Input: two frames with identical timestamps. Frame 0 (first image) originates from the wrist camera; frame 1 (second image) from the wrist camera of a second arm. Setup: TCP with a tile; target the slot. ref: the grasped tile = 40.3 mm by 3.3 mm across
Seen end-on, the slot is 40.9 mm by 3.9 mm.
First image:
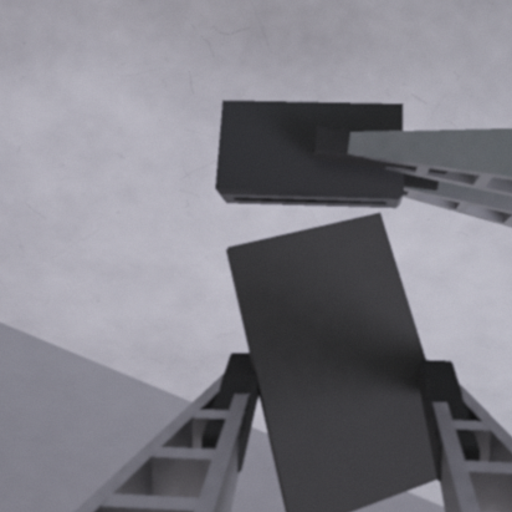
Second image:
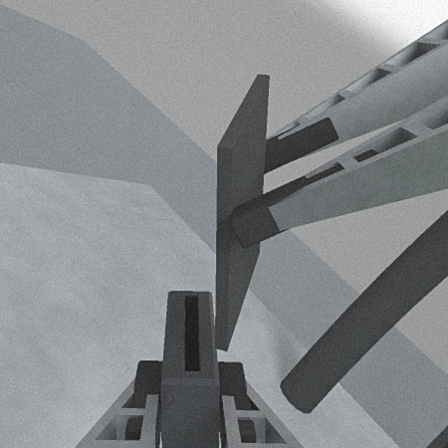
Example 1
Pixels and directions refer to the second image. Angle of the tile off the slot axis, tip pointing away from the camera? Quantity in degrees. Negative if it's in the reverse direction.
+17
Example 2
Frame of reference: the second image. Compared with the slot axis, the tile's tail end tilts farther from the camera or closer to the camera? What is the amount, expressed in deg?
closer, 17 degrees
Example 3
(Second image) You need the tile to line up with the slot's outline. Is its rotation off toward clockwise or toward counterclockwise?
It's off toward clockwise.
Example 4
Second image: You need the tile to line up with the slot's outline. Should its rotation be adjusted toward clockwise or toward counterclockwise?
It should be adjusted toward counterclockwise.
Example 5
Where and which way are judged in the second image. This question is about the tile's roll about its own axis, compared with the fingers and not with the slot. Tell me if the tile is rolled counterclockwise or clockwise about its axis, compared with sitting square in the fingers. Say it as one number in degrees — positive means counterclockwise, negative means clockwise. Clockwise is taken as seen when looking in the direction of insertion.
-18
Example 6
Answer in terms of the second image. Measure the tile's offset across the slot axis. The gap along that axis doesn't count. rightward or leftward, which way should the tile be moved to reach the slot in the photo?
leftward
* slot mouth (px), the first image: (309, 201)
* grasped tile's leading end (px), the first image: (305, 230)
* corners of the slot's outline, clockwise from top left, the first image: (233, 197), (386, 201), (385, 204), (235, 200)
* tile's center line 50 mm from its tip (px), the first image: (364, 448)
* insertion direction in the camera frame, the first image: [0.04, -0.93, 0.36]
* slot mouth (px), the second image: (191, 328)
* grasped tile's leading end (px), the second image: (239, 296)
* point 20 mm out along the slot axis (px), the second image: (191, 263)
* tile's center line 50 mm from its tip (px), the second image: (245, 144)
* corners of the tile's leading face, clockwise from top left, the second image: (249, 251), (259, 253), (227, 352), (214, 349)
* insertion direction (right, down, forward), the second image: [0.01, 0.98, 0.18]
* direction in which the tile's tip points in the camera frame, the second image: [0.03, 0.89, 0.46]
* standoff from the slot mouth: 1.00 cm
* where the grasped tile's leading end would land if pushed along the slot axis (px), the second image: (239, 328)
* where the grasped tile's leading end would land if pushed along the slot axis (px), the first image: (306, 190)
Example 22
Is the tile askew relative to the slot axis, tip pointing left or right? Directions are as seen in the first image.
left
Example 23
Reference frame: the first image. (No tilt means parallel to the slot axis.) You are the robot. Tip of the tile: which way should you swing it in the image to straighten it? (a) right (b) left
a
